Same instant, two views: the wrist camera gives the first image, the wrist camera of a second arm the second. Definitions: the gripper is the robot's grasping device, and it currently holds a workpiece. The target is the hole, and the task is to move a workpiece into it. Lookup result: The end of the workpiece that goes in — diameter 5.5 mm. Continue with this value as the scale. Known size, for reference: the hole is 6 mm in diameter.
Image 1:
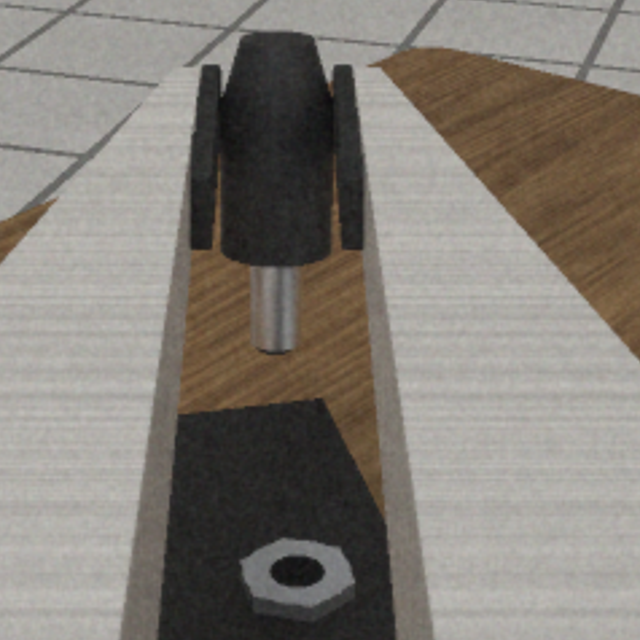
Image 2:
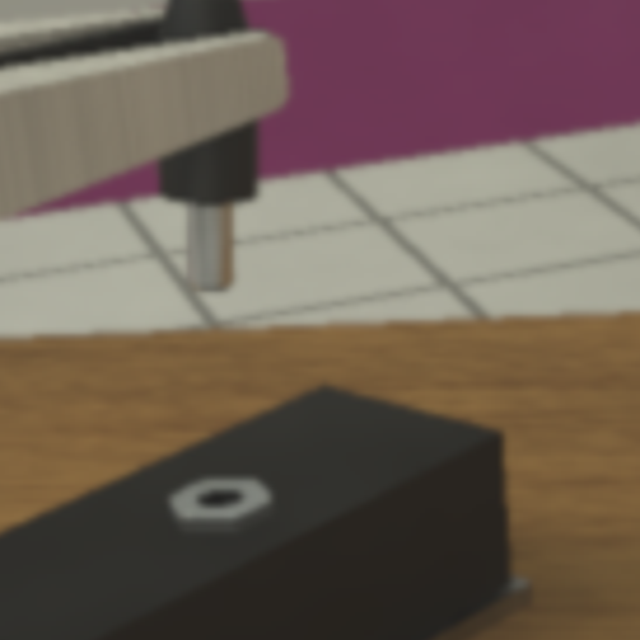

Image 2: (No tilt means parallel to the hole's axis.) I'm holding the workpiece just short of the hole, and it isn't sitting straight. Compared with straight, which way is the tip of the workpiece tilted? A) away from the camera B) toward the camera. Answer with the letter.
B

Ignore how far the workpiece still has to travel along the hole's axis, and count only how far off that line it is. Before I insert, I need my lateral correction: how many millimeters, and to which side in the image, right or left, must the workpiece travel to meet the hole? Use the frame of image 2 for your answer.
2.2 mm, left

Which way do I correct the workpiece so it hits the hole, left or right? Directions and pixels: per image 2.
left

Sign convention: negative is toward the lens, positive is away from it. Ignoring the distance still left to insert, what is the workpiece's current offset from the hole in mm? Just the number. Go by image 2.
3.9

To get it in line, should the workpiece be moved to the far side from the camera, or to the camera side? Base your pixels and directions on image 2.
To the camera side, 3.9 mm.

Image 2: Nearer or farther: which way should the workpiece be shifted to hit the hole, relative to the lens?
Nearer

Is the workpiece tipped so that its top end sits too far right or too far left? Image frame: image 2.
right

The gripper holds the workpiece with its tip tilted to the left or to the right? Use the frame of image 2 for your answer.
The tip is tilted to the left.

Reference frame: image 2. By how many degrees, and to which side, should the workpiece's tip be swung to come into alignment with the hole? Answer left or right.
6 degrees, right
